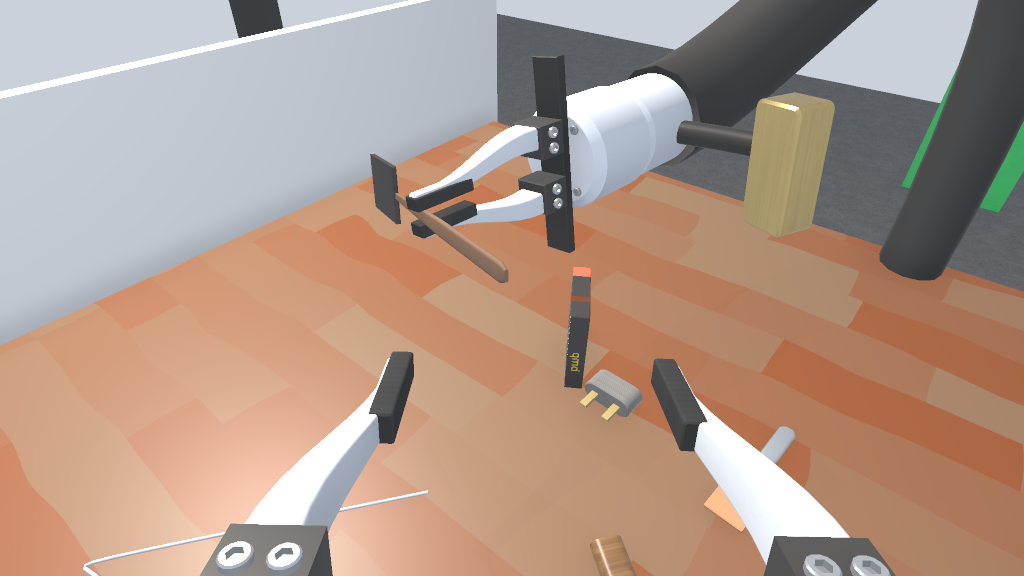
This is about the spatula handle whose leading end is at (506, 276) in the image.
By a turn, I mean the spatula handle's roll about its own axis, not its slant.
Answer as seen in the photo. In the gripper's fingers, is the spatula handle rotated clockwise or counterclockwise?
clockwise
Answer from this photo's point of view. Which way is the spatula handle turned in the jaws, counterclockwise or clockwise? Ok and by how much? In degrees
clockwise, 8°
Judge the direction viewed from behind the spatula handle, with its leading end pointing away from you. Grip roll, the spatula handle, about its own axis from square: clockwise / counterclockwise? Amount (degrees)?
counterclockwise, 8°
